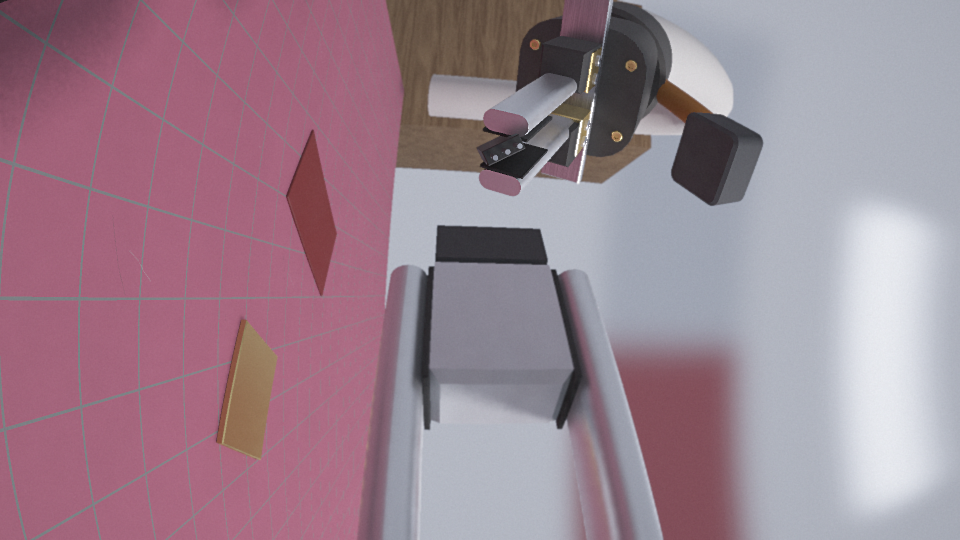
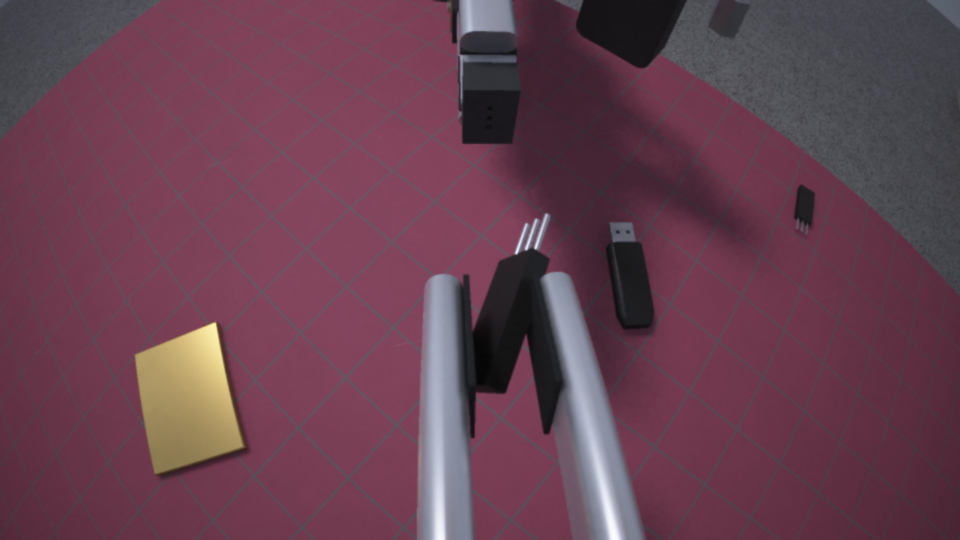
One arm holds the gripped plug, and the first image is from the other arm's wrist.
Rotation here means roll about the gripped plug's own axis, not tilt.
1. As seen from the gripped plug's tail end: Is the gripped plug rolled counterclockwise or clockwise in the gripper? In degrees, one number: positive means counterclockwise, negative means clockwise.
-29
